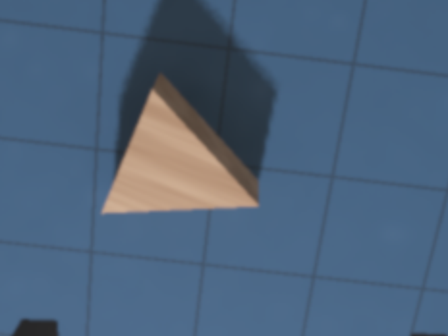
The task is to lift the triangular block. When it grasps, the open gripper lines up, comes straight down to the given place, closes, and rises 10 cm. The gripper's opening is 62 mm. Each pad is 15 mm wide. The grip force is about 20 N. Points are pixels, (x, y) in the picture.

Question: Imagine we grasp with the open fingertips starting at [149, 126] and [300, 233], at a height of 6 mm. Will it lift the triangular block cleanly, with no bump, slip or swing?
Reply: No.
